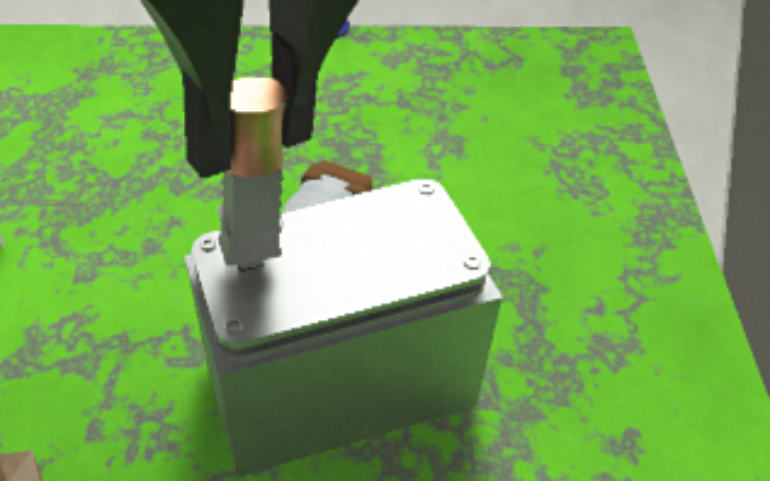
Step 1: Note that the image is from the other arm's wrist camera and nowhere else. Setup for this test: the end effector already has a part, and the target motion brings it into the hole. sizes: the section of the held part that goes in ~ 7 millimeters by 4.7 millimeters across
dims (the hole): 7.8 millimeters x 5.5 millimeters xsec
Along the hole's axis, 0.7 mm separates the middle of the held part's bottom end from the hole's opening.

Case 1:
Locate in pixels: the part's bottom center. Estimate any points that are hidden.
(249,261)
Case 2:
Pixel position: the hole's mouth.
(249,262)
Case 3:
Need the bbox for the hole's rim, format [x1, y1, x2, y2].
[235, 253, 264, 272]
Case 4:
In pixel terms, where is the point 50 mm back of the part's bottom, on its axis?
(252,137)
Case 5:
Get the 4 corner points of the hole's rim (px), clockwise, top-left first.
(235,259), (259,253), (264,265), (239,272)
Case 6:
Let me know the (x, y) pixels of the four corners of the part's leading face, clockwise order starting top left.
(236,258), (258,254), (262,265), (240,269)
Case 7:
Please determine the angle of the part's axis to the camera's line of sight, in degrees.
41°
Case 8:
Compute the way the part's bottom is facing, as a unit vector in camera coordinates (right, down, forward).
[-0.02, 0.72, 0.69]
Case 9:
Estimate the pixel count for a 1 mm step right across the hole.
3.2
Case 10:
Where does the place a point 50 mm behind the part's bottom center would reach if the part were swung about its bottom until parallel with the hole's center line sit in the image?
(234,140)
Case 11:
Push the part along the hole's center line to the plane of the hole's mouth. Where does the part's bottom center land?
(249,263)
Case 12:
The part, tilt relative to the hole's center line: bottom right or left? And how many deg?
left, 6°
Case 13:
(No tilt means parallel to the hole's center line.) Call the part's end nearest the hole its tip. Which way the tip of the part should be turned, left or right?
It should be turned to the right.
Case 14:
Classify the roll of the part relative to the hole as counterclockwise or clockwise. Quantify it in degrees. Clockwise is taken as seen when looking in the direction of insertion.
Hard to tell from this view: somewhere between 30° clockwise and 3° counterclockwise. A closer look or another angle would help.
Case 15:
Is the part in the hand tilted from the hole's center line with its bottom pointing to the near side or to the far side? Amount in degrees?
near side, 1°
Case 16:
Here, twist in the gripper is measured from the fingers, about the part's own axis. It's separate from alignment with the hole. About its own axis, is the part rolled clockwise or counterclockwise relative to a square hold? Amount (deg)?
Unclear from this view: somewhere between 22° clockwise and 11° counterclockwise. A closer look or another angle would help.
